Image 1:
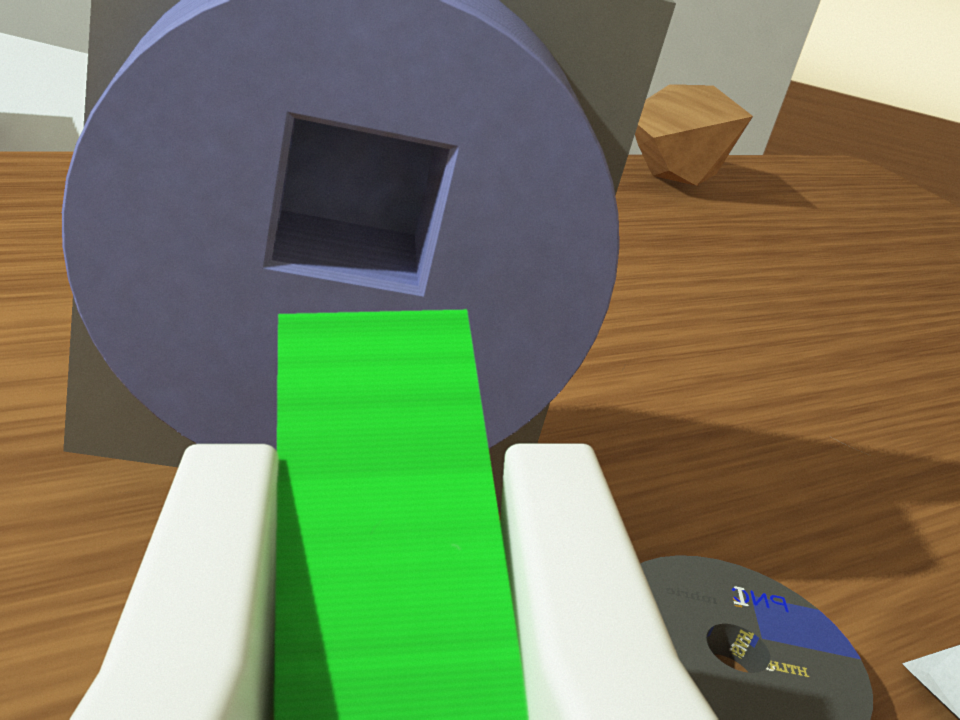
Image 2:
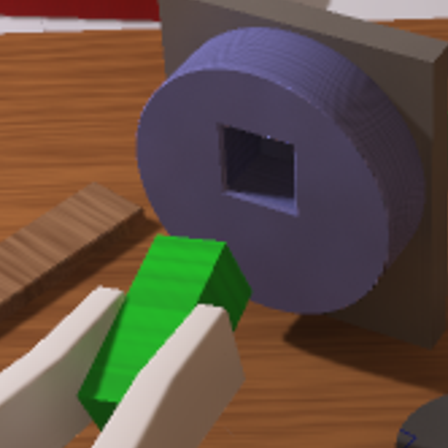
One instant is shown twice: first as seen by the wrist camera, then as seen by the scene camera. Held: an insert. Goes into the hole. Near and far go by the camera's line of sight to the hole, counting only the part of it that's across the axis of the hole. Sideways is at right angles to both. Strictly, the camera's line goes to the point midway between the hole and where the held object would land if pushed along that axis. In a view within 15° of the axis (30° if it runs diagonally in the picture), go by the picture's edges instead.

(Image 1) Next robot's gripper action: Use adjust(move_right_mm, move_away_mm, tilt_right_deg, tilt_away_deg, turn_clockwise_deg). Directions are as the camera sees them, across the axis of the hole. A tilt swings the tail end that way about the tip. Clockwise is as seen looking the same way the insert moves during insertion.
adjust(-2.2, -6.2, -4, -17, 10)
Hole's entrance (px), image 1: (358, 208)
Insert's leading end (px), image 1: (372, 374)
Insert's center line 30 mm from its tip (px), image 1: (388, 610)
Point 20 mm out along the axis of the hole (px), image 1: (356, 273)
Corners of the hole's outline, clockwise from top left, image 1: (293, 120), (450, 151), (418, 289), (270, 263)
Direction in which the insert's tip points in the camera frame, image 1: [-0.12, -0.73, 0.67]
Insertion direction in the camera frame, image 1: [-0.08, -0.51, 0.86]
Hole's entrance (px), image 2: (257, 169)
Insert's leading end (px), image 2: (204, 263)
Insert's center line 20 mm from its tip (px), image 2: (174, 327)
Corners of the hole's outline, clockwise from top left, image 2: (220, 126), (291, 147), (294, 212), (225, 191)
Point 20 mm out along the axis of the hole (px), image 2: (218, 212)
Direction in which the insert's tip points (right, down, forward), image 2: [0.36, -0.80, 0.48]
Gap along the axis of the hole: 33.0 mm
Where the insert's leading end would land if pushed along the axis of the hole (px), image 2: (269, 191)
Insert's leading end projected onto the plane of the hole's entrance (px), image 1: (374, 251)
